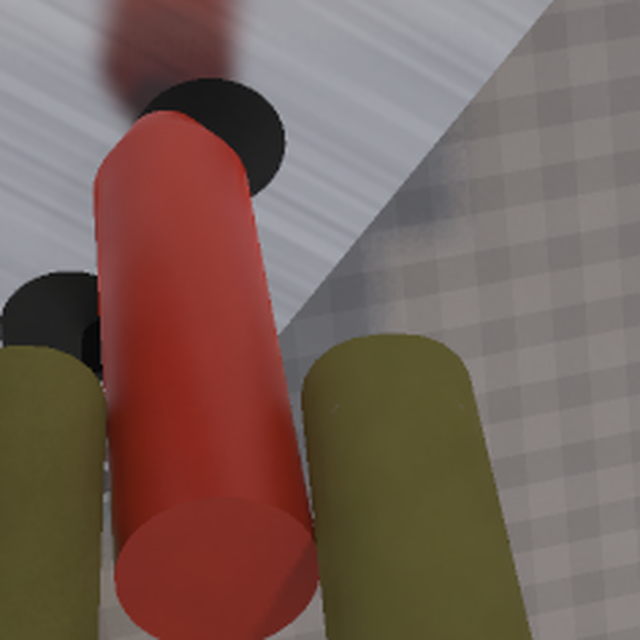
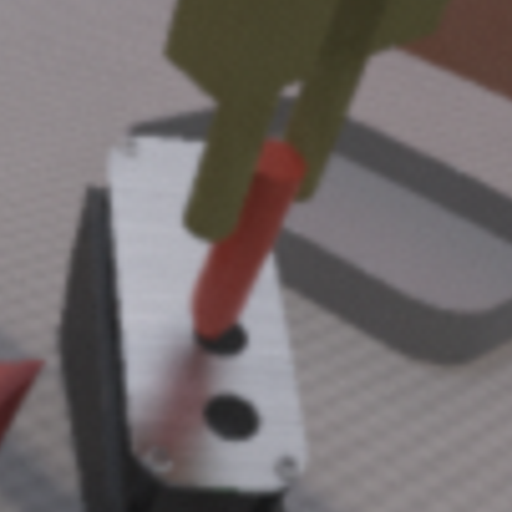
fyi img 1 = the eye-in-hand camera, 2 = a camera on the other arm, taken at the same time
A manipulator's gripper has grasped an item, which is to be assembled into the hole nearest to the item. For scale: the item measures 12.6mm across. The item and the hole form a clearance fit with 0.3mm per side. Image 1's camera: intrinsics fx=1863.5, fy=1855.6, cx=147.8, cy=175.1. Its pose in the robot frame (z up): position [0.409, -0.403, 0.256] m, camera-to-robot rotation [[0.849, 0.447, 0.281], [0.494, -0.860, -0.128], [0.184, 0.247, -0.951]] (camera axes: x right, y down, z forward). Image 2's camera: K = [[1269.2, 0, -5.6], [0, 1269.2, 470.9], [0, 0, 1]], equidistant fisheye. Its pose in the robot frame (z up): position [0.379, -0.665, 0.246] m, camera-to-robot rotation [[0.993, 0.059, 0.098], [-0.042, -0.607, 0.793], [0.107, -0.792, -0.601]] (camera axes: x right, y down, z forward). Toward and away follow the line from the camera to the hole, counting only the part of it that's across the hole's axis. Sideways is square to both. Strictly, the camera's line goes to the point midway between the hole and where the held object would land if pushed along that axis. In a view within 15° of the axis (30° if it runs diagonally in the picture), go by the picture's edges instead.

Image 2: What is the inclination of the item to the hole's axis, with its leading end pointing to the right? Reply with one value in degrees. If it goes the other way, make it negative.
-1
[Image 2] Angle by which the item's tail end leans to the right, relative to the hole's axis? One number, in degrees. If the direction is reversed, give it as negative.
+1
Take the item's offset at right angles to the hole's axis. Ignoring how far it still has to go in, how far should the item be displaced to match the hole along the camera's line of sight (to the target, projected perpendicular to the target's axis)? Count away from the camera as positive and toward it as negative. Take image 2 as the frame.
+2.0 mm
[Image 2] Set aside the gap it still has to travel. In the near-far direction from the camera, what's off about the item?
It's too near the camera.
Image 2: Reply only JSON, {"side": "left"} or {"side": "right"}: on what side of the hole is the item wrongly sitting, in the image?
{"side": "left"}
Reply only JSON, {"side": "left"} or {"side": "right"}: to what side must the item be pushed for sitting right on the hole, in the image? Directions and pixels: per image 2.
{"side": "right"}
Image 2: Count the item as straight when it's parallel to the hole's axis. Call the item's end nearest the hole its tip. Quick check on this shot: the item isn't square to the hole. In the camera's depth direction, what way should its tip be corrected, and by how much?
Away from the camera, 3°
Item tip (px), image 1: [164, 145]
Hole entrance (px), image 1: [208, 145]
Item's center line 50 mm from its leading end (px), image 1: [215, 555]
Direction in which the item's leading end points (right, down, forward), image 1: [-0.05, -0.52, 0.85]
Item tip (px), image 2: [206, 326]
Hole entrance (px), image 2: [220, 334]
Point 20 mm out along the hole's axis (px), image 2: [243, 278]
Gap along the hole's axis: 3.1 mm
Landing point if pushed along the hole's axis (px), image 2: [203, 334]
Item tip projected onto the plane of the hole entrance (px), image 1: [164, 126]
